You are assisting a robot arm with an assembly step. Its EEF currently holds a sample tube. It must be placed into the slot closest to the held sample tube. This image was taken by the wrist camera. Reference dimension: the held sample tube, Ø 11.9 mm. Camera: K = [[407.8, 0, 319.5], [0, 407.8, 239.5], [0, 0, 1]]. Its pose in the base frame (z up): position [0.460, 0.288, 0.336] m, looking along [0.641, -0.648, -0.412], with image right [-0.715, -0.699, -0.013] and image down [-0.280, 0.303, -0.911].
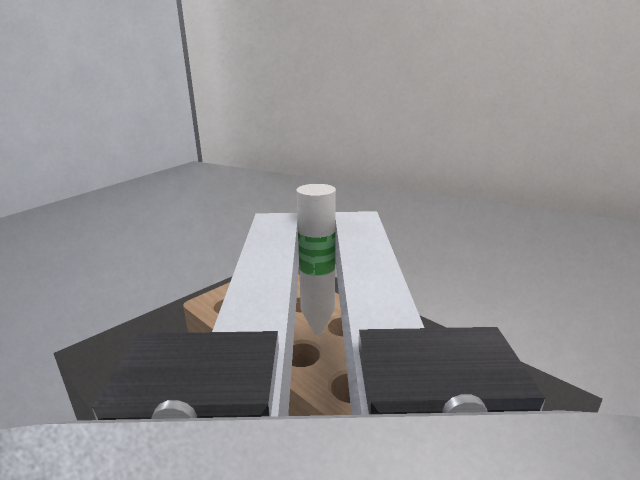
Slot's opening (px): [301, 352]
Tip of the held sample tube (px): [318, 332]
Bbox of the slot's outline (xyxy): [283, 341, 319, 365]
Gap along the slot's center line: 8.3 mm
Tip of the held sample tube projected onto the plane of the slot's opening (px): [318, 351]

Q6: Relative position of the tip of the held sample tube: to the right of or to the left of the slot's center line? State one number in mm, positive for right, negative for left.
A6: 6.1

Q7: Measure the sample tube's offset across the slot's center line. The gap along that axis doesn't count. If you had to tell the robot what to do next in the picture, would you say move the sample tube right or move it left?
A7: I'd say move it left.

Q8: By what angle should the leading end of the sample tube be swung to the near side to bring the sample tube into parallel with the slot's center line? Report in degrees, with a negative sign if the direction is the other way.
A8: -0.1

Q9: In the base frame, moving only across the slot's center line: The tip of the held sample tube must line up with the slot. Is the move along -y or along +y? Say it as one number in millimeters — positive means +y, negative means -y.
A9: 4.7

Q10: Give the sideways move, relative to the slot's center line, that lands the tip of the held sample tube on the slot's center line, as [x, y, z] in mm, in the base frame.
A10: [3.9, 4.7, 0.0]

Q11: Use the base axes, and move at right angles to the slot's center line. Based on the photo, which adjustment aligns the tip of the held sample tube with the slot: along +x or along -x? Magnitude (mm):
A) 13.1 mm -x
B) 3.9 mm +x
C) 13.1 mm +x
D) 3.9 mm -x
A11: B

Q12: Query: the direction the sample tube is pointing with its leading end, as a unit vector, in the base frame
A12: [0.00, 0.00, -1.00]

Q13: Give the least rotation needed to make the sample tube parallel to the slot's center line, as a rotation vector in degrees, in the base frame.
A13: [0, 0, 0]
